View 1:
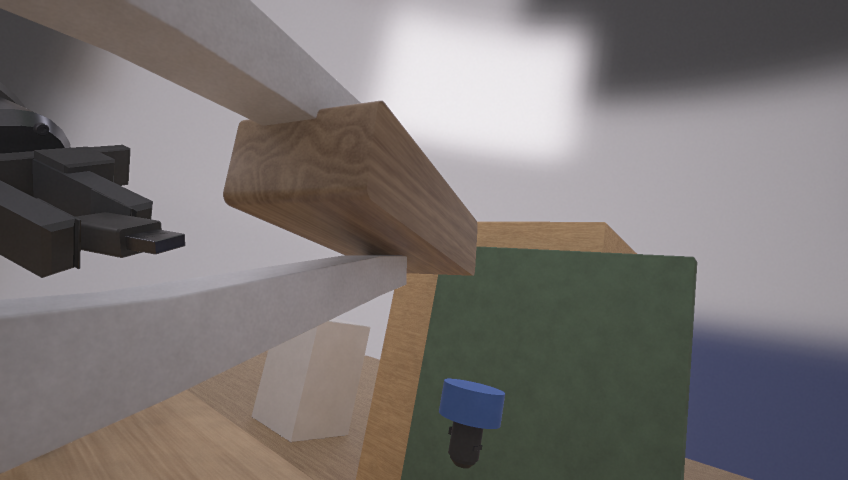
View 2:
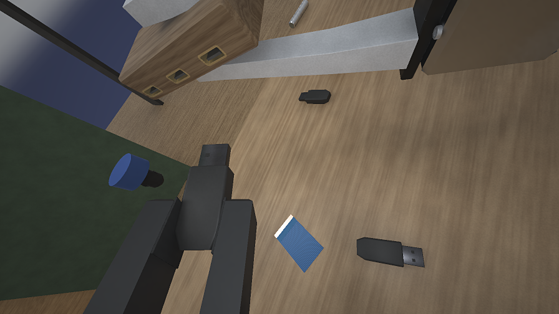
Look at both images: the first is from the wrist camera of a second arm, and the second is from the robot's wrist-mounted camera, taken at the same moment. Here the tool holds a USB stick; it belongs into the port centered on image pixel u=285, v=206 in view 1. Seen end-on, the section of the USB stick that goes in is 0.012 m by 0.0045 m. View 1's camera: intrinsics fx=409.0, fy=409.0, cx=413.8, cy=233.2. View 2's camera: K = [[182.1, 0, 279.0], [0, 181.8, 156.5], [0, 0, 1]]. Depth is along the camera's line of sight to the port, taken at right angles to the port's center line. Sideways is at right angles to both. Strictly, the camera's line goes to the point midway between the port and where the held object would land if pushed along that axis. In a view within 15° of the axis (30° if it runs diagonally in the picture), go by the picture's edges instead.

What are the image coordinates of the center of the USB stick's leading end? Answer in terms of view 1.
(170, 243)

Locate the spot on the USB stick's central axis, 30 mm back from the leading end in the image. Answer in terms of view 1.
(101, 231)

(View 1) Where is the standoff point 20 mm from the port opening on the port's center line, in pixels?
(234, 208)

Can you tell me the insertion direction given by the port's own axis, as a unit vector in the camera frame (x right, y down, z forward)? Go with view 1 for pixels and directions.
[0.93, 0.00, -0.38]

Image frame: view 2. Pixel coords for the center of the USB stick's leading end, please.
(217, 146)

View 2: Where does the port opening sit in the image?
(212, 56)

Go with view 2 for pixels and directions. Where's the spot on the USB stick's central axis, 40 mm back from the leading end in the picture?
(200, 241)

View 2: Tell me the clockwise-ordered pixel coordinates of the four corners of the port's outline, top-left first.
(199, 57), (216, 46), (225, 55), (208, 64)

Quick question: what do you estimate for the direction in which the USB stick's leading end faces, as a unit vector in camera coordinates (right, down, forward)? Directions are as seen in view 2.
[-0.01, -0.88, 0.47]

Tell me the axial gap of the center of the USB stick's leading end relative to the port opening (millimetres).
43.1 mm

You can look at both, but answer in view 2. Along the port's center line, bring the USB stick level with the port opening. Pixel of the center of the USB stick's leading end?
(231, 72)

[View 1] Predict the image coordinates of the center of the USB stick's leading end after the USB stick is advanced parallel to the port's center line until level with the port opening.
(275, 244)

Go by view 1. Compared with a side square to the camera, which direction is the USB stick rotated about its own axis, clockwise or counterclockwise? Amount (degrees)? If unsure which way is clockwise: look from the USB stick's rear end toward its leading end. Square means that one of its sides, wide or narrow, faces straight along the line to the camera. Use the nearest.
clockwise, 21°

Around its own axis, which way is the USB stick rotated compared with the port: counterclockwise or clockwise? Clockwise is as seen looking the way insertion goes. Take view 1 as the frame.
clockwise

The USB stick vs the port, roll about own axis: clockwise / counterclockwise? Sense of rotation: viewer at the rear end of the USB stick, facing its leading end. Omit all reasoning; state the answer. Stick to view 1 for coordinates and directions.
clockwise

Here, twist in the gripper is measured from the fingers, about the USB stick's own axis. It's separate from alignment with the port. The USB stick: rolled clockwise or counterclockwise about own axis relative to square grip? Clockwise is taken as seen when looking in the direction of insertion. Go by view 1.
counterclockwise

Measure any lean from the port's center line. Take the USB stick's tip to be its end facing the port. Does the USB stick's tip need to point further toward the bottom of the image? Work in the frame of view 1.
No

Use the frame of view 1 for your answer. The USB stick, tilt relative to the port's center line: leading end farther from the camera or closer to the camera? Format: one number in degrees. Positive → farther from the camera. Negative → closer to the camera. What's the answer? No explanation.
+7

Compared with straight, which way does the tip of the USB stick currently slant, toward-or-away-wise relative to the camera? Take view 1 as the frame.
Away from the camera

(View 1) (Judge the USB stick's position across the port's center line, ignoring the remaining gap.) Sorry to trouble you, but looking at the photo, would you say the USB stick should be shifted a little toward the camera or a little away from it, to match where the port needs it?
away

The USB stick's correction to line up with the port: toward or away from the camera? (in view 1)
Away

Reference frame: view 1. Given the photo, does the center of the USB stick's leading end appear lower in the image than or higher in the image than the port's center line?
lower

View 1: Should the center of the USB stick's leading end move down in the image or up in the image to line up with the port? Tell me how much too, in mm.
up, 11.2 mm

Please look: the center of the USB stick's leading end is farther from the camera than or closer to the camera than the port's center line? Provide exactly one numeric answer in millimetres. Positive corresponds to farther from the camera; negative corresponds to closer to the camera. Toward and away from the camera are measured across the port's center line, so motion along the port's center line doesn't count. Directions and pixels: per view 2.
+5.9

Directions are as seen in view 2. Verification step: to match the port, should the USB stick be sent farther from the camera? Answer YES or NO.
NO
